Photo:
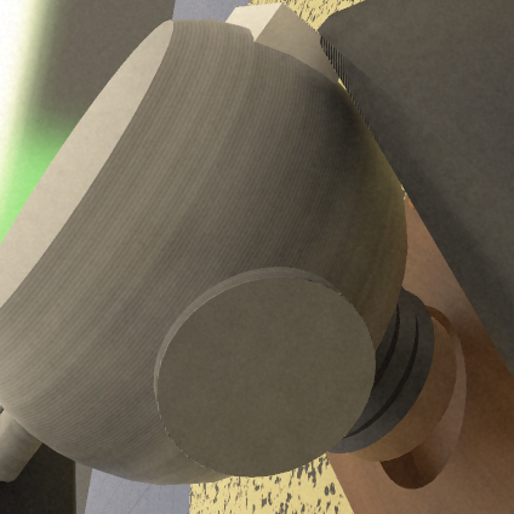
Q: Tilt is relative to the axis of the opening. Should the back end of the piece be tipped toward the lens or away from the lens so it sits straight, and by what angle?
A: Away from the lens, 15°
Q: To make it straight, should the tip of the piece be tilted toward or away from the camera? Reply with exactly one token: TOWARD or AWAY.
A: TOWARD
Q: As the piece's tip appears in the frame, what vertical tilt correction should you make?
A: Tip tilted up
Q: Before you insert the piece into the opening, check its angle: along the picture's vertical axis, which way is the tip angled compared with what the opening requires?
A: Down
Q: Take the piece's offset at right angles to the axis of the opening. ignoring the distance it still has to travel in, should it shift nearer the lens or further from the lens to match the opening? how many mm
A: further from the lens, 2.0 mm
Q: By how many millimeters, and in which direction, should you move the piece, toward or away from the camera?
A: 2.0 mm away from the camera
